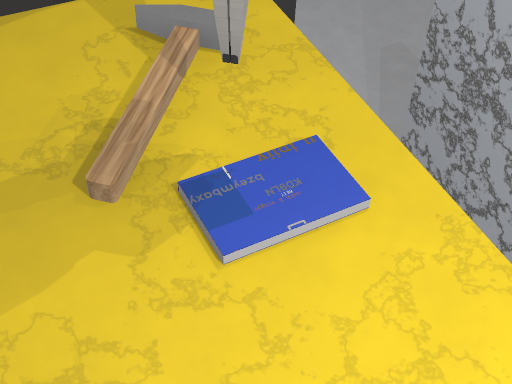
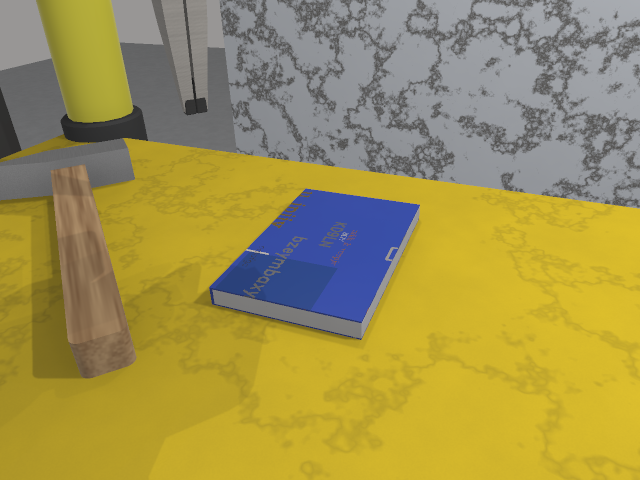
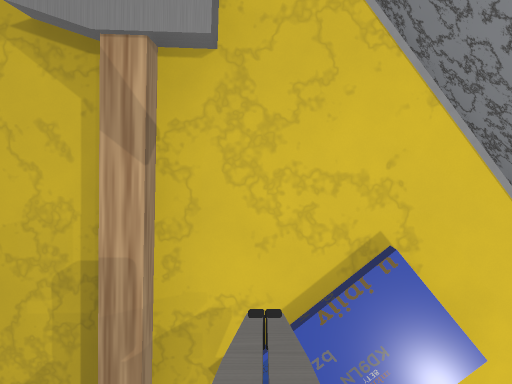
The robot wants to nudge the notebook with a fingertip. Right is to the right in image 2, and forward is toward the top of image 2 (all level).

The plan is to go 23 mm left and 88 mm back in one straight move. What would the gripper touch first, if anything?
Nothing
